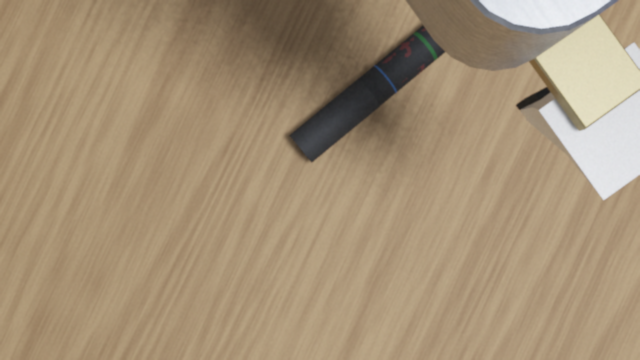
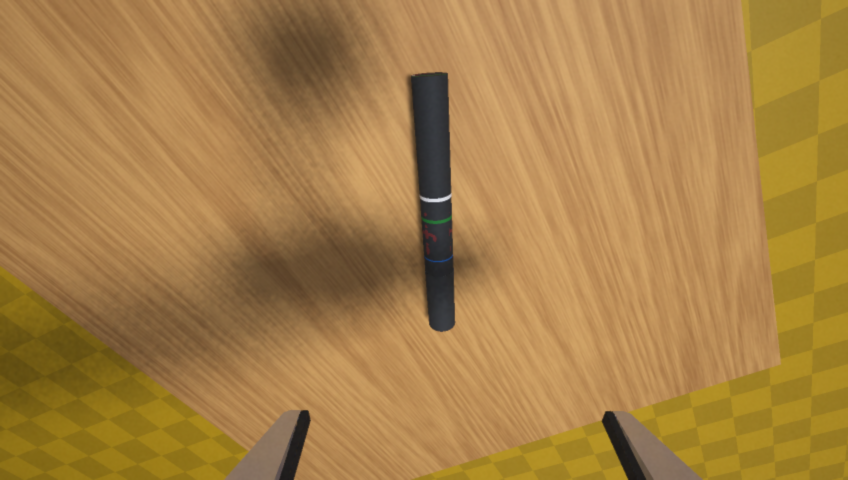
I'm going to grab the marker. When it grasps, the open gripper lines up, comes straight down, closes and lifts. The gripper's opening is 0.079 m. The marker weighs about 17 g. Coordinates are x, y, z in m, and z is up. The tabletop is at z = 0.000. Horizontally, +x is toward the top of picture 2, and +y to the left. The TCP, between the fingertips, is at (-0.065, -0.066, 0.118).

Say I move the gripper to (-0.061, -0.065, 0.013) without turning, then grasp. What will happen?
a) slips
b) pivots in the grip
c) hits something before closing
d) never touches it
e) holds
a

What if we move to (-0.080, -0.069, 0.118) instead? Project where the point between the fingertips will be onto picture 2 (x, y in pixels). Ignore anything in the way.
(466, 447)

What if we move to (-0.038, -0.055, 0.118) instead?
(418, 341)
